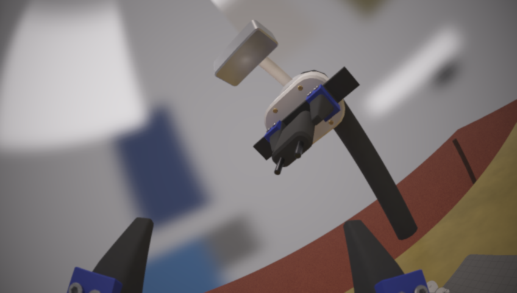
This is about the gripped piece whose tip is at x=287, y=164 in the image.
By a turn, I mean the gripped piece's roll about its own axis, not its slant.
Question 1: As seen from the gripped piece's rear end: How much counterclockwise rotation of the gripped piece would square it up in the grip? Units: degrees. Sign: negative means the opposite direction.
+4
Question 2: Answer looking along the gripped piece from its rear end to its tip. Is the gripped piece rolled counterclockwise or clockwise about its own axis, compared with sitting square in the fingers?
Clockwise
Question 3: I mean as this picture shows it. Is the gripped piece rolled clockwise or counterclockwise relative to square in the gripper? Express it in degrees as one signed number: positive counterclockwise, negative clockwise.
+4
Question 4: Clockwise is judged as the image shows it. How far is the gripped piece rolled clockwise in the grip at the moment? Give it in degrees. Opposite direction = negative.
-4
